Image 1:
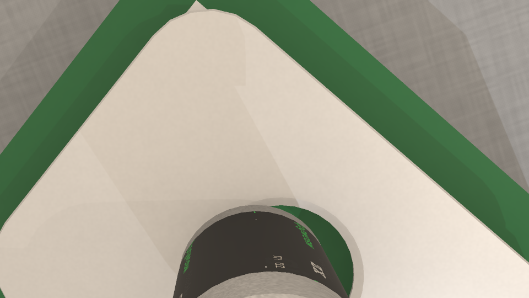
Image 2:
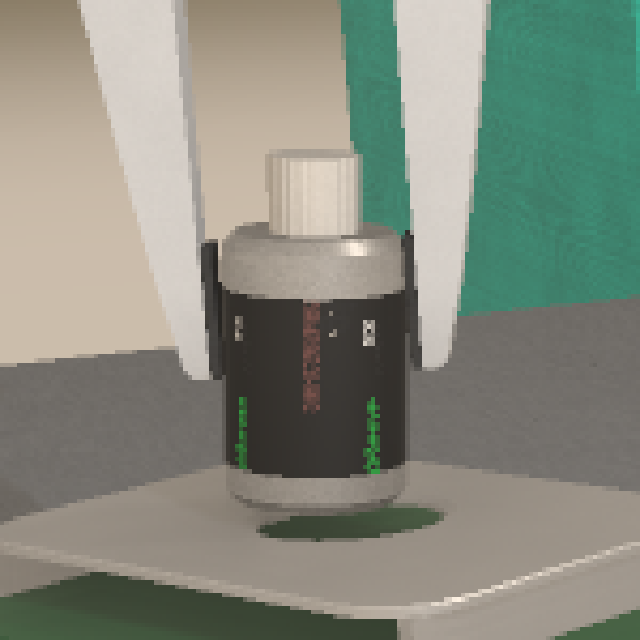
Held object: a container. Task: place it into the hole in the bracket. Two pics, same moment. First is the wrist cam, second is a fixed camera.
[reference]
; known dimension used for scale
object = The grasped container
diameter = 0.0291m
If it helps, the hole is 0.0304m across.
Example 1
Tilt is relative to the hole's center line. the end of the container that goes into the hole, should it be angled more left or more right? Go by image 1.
right
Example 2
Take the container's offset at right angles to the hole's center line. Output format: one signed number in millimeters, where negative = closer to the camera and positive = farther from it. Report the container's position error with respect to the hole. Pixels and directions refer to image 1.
-2.3
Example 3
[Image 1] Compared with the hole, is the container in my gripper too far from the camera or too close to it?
It's too close to the camera.
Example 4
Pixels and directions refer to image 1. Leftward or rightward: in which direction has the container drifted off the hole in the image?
Leftward
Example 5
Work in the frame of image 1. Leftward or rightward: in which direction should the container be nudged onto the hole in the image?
Rightward
